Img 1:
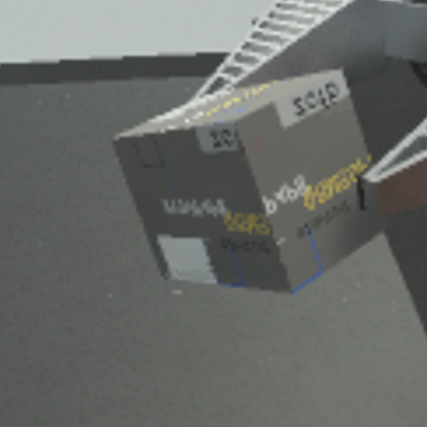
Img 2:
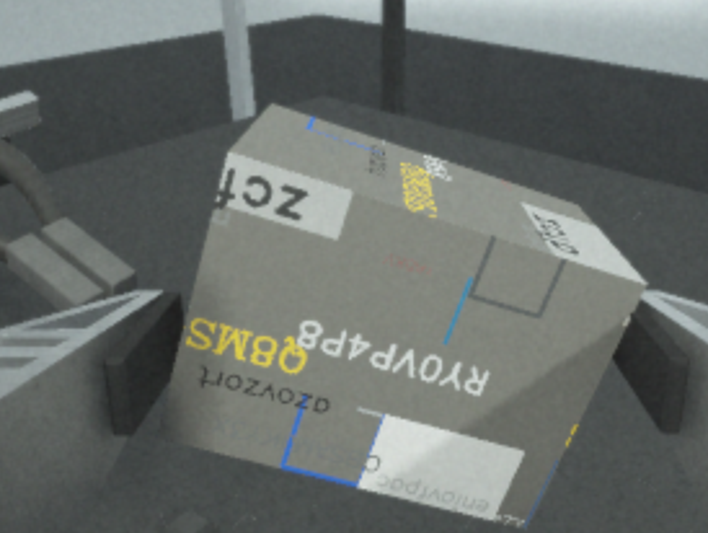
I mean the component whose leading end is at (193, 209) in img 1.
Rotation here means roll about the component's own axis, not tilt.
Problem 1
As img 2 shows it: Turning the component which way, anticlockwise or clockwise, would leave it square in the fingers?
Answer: anticlockwise
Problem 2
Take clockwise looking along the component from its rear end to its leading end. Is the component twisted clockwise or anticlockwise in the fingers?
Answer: clockwise
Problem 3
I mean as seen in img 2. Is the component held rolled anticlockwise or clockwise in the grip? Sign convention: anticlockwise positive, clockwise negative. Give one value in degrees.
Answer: -18
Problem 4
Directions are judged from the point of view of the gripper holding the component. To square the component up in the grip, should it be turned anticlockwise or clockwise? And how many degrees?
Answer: anticlockwise, 18°
